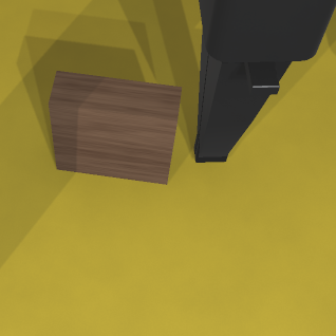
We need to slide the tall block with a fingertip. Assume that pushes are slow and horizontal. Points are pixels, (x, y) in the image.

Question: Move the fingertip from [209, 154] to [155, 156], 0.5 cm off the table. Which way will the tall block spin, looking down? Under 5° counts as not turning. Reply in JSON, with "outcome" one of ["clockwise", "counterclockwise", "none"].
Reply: {"outcome": "none"}
